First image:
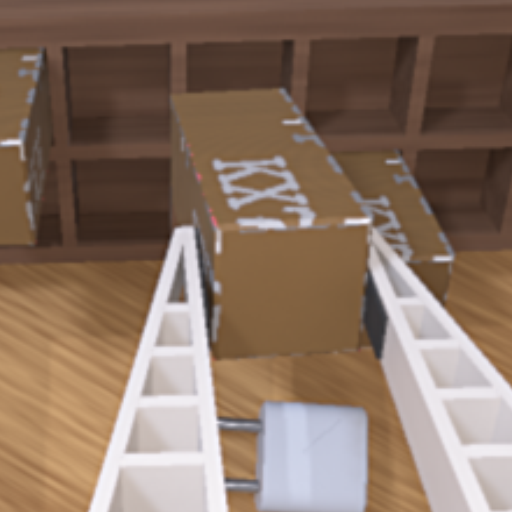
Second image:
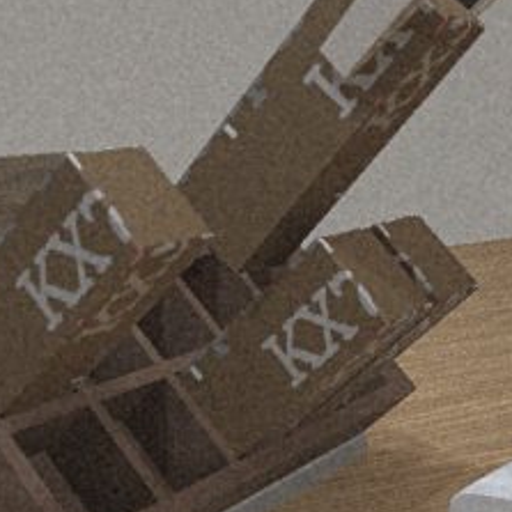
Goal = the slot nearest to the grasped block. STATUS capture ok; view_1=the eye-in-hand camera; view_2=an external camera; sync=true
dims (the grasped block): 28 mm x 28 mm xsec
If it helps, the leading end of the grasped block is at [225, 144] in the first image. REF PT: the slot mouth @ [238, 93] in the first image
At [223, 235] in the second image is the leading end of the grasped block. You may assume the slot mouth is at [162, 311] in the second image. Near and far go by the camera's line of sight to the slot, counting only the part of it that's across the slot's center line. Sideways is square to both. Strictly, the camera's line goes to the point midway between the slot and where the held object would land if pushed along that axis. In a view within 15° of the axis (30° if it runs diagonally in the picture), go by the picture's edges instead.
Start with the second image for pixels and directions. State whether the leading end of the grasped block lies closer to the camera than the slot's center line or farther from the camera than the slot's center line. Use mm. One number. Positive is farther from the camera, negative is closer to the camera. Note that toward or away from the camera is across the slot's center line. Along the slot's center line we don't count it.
-6

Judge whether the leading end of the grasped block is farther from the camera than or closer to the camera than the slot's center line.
Closer

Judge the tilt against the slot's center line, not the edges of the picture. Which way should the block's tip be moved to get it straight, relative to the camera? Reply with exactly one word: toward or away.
away

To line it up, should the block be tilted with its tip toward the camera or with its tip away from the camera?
Tilt it 5° with its tip away from the camera.

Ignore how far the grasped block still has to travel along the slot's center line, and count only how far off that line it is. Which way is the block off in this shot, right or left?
It's off to the left.

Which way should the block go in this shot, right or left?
It should go right.
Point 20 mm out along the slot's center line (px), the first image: [245, 121]
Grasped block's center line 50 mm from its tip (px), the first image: [261, 226]
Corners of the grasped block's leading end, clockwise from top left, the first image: [173, 96], [278, 91], [274, 189], [174, 195]
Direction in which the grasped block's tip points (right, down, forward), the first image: [-0.07, -0.49, 0.87]
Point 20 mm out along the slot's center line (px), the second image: [204, 266]
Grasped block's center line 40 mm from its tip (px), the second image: [318, 117]
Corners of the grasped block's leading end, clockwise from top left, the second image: [166, 204], [215, 199], [277, 264], [232, 274]
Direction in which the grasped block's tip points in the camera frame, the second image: [-0.53, 0.67, 0.53]
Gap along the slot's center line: 34 mm
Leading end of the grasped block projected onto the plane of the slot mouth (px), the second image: [149, 314]
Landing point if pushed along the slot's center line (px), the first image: [215, 93]

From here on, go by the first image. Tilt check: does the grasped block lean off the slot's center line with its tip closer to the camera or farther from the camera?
Farther
